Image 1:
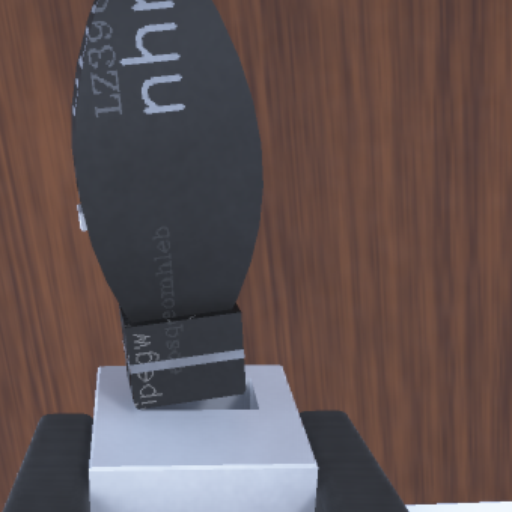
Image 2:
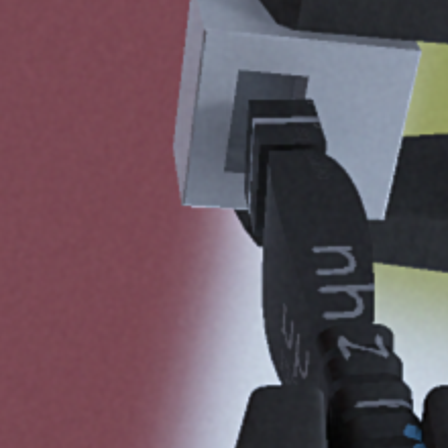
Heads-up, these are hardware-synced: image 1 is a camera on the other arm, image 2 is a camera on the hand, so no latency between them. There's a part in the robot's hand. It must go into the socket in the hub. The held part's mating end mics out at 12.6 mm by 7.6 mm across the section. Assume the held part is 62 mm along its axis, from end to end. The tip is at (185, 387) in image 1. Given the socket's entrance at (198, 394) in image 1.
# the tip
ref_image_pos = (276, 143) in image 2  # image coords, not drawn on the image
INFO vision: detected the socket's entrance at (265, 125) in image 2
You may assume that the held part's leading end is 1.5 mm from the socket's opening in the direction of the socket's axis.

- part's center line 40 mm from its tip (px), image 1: (152, 20)
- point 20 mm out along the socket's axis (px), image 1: (201, 227)
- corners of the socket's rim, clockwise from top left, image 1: (140, 379), (251, 378), (259, 409), (140, 410)
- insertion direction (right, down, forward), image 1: [-0.02, 0.91, 0.41]
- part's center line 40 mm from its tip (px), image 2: (337, 367)
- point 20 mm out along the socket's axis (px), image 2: (288, 208)
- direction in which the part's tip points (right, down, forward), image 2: [-0.19, -0.66, 0.73]
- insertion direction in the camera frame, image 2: [-0.17, -0.59, 0.79]
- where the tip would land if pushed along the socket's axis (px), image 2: (275, 137)
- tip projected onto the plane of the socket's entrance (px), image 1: (185, 399)
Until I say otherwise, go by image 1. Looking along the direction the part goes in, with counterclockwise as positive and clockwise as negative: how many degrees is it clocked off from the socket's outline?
6°
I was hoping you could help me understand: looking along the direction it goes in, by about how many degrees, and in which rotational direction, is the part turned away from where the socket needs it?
6° counterclockwise
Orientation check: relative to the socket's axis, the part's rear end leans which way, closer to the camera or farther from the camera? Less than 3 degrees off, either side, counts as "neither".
neither
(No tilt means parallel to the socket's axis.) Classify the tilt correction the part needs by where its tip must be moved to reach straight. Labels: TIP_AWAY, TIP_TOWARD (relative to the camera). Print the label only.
TIP_TOWARD
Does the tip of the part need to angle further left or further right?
Further left
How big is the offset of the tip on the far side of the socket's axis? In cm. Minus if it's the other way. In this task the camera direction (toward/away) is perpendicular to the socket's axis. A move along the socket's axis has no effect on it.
-0.1
